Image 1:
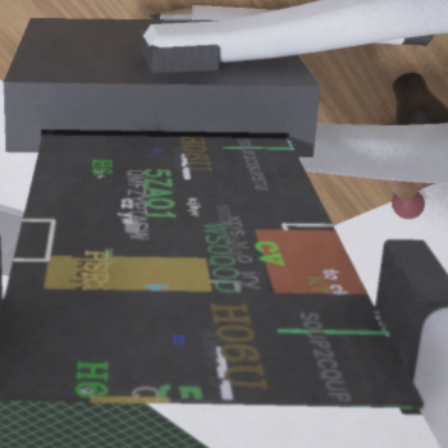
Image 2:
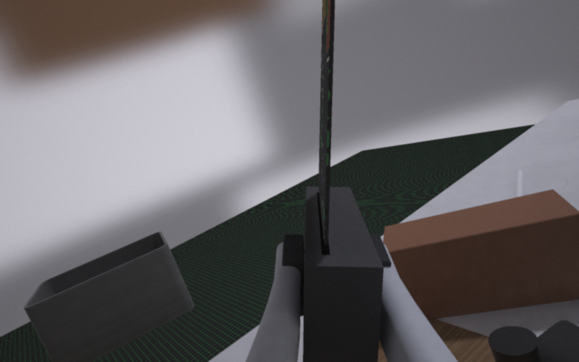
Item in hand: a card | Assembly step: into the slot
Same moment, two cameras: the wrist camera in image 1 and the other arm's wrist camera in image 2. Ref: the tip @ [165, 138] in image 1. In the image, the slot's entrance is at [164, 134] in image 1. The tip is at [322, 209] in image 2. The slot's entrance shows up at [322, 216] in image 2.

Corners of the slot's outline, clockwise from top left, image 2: [316, 192], [322, 192], [330, 254], [321, 253]
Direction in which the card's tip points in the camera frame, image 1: [0.02, -0.34, 0.94]
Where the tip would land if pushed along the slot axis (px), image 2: [322, 216]
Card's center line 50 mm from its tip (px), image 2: [326, 26]
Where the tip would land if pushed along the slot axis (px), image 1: [164, 134]
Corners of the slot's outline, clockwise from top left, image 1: [42, 129], [287, 132], [286, 140], [42, 137]
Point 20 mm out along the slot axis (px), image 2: [323, 148]
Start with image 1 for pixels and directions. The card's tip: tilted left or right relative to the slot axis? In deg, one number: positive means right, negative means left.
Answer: 0.0
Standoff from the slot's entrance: 2.1 mm
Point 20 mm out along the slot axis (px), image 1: [169, 172]
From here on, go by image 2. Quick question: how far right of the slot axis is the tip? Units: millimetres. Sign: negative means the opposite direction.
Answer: 0.0
